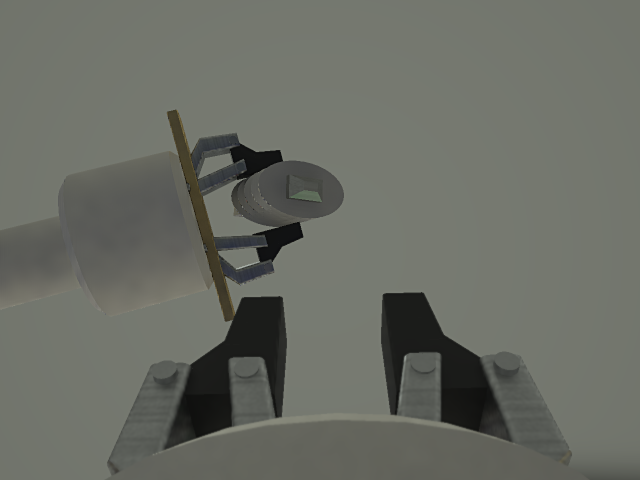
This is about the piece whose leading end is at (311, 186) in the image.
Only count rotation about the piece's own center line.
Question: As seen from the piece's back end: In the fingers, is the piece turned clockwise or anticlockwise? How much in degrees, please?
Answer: anticlockwise, 19°
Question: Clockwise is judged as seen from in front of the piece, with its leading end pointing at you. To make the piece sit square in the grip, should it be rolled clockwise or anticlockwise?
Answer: anticlockwise
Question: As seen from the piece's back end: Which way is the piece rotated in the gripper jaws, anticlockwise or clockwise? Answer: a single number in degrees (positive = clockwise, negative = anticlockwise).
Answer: -19
